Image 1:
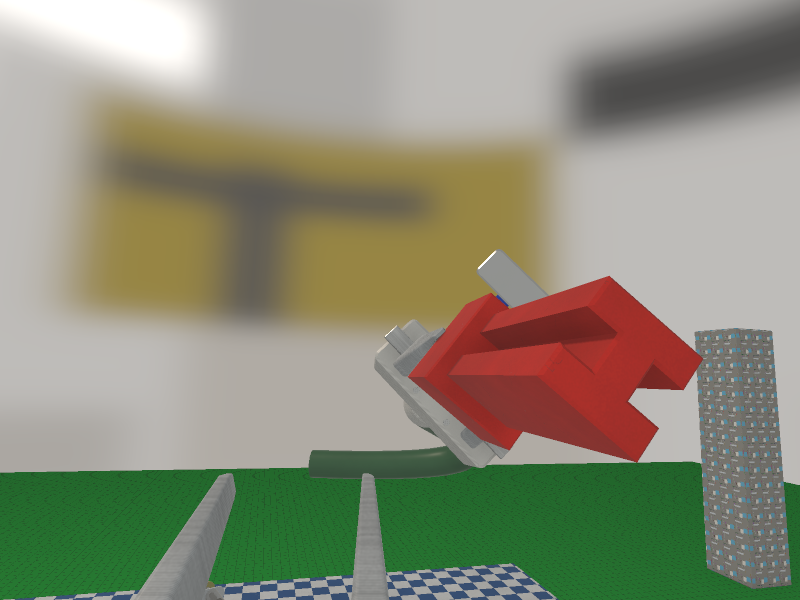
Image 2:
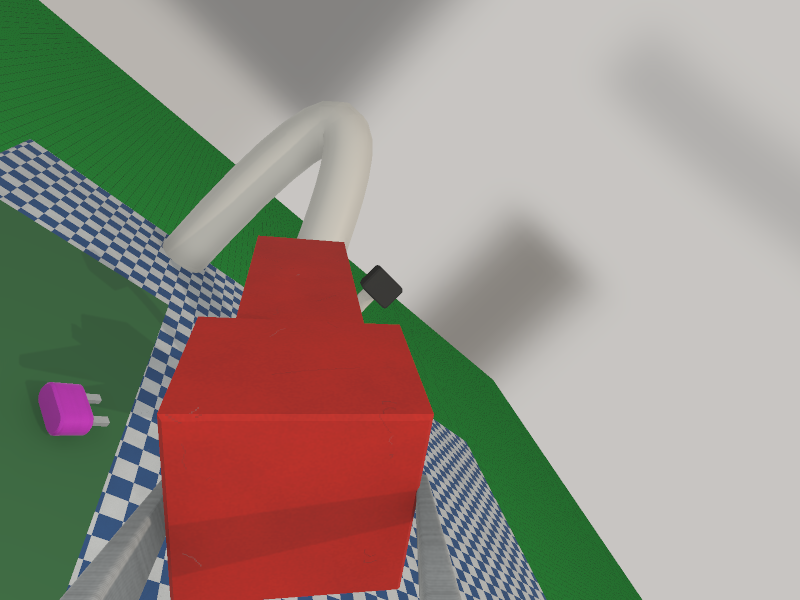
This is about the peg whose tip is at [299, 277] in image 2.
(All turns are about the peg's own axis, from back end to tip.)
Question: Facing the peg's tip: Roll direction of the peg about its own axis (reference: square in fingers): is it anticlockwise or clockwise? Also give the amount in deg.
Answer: anticlockwise, 7 degrees

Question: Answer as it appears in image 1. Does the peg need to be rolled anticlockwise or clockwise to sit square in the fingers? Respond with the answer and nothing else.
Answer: clockwise

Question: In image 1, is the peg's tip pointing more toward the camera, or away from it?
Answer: toward

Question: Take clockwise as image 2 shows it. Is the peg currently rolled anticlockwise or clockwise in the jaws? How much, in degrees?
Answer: clockwise, 7 degrees

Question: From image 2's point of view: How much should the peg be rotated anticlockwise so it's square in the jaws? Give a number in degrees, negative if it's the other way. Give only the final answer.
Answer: 7
